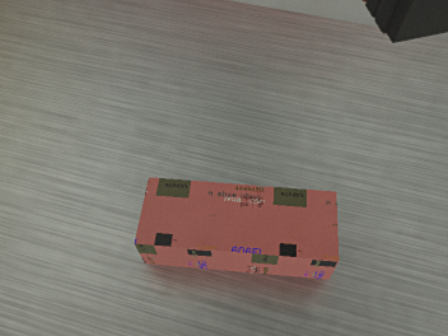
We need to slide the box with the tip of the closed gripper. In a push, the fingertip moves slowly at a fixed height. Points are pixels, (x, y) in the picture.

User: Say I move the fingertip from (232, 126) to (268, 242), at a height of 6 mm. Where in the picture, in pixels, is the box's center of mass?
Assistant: (238, 228)

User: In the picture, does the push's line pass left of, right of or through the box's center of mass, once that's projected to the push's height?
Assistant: Right of it

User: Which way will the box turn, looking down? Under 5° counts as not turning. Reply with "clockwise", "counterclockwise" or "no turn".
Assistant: clockwise
